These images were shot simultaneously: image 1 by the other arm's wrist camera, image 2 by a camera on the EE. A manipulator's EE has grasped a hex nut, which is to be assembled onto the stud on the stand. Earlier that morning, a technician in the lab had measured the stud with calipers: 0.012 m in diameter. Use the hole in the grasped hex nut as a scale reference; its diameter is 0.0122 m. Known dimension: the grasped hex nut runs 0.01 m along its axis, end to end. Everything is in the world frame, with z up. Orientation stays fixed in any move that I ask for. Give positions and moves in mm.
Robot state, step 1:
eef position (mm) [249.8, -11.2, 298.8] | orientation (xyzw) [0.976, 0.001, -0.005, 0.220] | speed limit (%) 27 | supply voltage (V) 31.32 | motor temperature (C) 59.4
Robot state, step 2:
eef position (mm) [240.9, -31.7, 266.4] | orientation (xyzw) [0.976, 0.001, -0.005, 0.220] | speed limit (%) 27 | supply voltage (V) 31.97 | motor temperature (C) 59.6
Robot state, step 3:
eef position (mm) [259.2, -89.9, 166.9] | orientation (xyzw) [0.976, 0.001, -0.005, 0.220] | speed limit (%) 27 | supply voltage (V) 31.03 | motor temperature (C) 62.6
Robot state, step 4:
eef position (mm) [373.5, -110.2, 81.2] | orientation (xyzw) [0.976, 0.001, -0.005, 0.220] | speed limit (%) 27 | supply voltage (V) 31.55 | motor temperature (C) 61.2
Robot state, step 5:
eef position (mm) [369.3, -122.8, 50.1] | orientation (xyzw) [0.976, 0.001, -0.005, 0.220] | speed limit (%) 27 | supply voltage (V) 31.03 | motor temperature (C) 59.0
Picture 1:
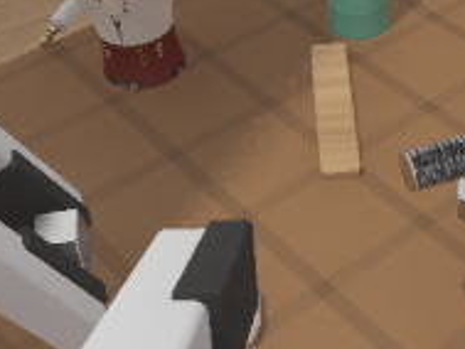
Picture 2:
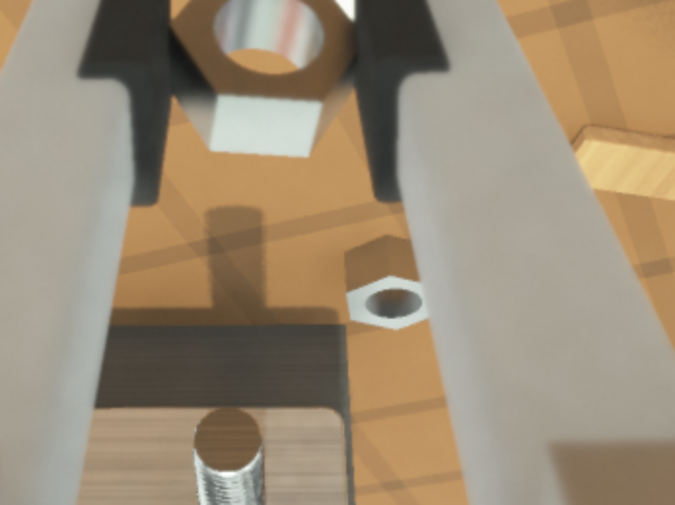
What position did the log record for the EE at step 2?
[240.9, -31.7, 266.4]

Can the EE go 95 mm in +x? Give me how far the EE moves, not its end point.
[95.0, 0.0, 0.0]
